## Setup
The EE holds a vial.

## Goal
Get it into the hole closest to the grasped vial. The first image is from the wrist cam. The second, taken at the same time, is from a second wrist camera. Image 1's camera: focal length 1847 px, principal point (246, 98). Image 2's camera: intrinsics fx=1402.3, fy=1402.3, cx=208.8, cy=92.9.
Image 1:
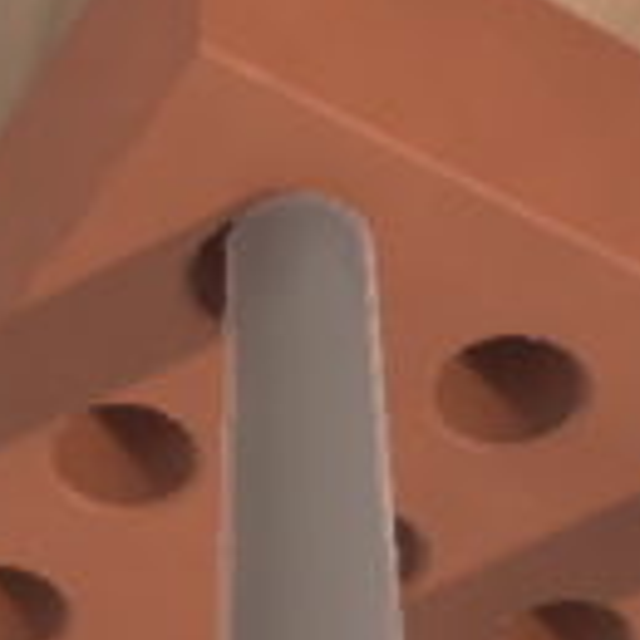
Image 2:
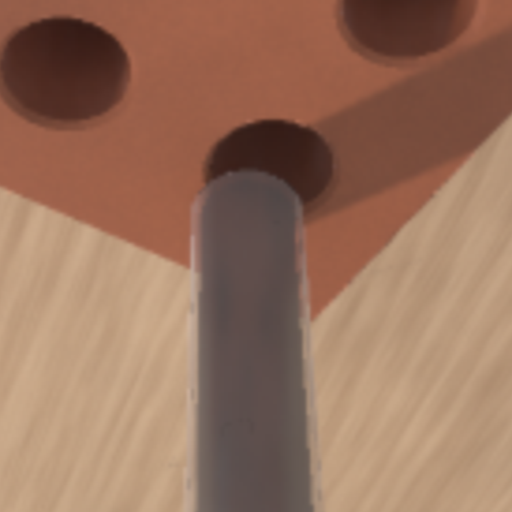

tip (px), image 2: (247, 208)
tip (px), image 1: (299, 242)
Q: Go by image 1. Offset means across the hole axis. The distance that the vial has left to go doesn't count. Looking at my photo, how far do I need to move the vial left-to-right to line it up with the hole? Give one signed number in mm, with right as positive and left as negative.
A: -3 mm
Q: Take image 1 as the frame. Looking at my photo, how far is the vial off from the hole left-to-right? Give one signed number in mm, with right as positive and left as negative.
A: +3 mm
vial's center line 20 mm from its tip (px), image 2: (249, 321)
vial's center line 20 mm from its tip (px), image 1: (303, 390)
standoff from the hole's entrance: 0.1 cm
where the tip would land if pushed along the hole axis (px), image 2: (247, 205)
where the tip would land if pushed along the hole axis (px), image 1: (299, 238)
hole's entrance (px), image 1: (267, 283)
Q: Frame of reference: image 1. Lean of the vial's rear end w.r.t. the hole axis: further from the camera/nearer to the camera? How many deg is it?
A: 1.6° further
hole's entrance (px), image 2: (271, 172)
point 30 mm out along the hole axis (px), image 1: (268, 511)
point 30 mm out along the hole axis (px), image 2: (280, 353)
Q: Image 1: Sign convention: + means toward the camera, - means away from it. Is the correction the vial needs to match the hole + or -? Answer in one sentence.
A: The correction is -.
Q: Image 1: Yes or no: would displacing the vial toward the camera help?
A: No
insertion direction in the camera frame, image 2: [0.01, -0.62, 0.79]
